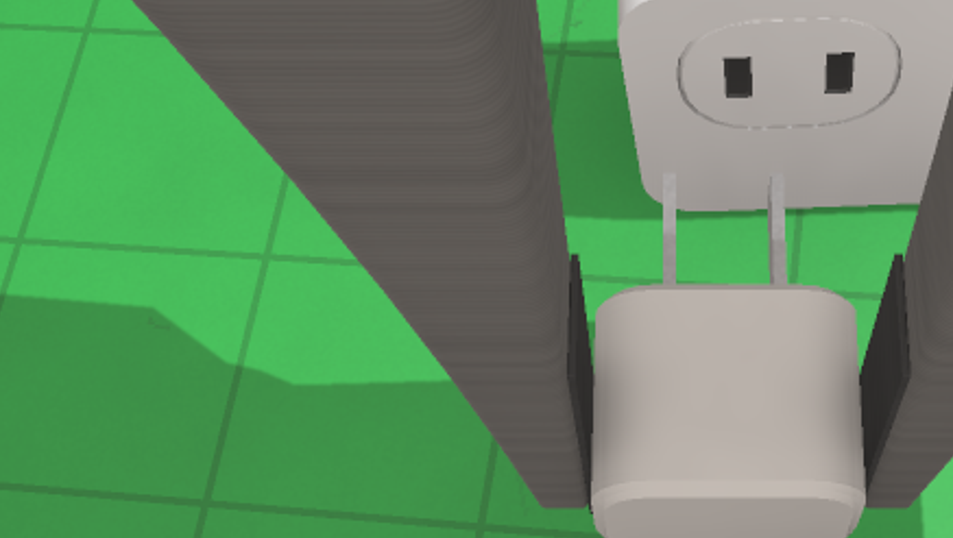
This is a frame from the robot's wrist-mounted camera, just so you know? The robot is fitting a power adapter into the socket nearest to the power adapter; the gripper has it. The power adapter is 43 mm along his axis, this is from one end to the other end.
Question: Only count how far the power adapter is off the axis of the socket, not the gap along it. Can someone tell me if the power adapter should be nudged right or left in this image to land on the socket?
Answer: It should be nudged right.
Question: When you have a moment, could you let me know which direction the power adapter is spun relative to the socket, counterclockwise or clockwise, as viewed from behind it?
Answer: Clockwise
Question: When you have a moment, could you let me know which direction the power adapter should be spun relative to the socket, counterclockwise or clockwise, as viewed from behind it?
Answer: Counterclockwise
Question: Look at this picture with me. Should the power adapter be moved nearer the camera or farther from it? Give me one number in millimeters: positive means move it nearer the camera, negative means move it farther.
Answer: -3 mm
